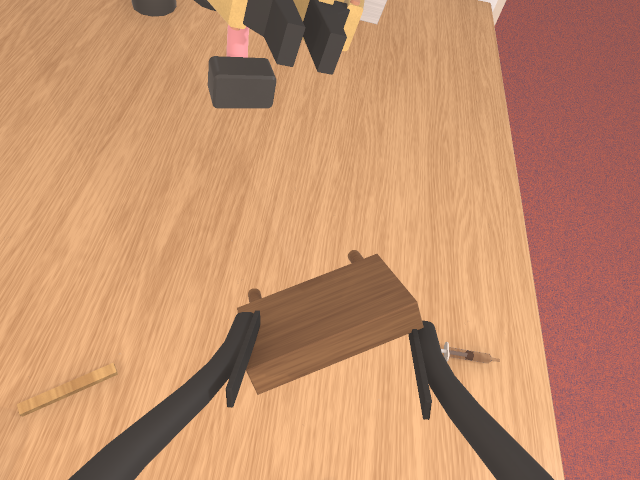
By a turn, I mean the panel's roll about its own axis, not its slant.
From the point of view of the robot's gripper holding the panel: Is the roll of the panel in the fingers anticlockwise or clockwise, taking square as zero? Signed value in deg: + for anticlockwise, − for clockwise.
18
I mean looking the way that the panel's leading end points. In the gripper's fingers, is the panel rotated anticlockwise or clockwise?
anticlockwise
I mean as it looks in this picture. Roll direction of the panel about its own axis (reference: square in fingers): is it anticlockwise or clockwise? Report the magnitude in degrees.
18° anticlockwise
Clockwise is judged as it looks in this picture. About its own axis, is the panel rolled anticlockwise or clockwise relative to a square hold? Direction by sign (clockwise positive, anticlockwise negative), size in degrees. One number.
-18
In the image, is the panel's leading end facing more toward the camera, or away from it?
away
